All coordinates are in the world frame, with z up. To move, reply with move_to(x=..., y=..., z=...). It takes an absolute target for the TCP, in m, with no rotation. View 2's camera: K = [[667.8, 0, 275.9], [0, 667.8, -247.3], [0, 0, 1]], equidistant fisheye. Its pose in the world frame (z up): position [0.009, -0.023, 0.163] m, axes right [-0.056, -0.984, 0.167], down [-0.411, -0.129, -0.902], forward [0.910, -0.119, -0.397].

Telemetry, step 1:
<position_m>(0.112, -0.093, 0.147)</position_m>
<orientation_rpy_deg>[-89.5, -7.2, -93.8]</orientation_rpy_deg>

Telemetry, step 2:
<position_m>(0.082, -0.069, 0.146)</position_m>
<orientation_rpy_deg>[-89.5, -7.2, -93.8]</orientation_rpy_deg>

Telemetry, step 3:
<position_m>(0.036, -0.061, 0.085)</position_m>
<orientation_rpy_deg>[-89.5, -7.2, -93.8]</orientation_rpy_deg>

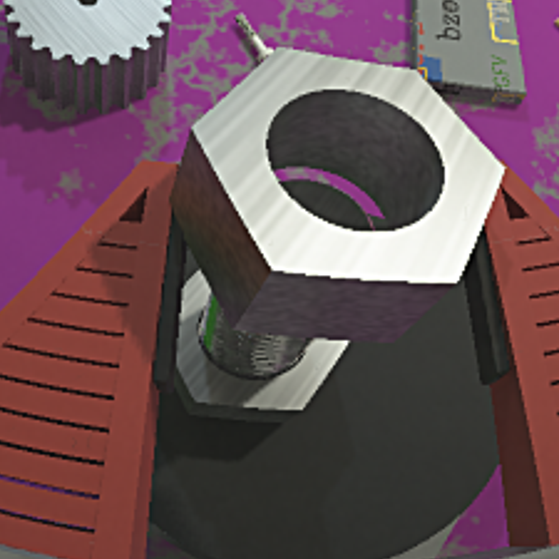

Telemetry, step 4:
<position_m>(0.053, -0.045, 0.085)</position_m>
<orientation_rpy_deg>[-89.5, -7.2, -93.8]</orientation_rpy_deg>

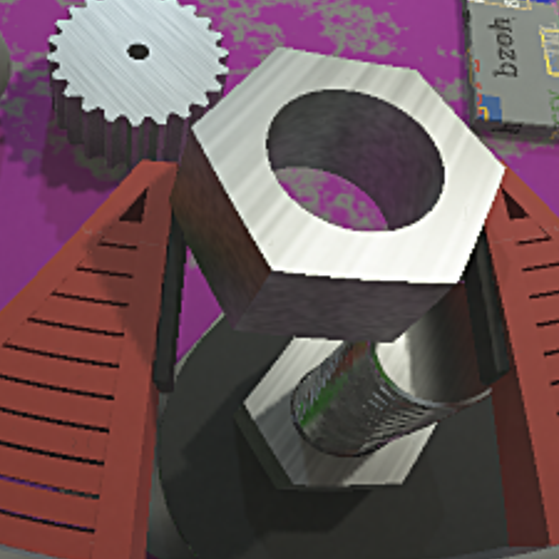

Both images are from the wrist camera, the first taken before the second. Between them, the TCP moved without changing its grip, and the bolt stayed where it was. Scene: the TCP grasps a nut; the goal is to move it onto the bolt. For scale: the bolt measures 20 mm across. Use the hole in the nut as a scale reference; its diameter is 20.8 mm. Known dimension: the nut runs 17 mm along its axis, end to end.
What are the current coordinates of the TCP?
(0.053, -0.045, 0.085)

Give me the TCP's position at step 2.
(0.082, -0.069, 0.146)
